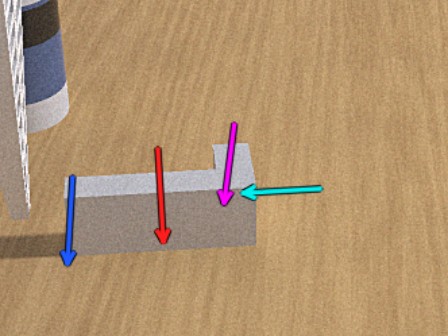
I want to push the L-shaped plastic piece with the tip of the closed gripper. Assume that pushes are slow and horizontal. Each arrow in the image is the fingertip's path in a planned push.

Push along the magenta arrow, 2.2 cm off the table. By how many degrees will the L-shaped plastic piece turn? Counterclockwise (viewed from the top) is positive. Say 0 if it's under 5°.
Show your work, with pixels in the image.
The push goes from (234, 124) to (224, 203).
In the image, it goes mostly down.
The center of mass is at (176, 206). Projected to the push's height, it's at (175, 189).
The push's line passes right of the center of mass.
Pushing down, right of the center of mass, turns it clockwise.
Answer: -37
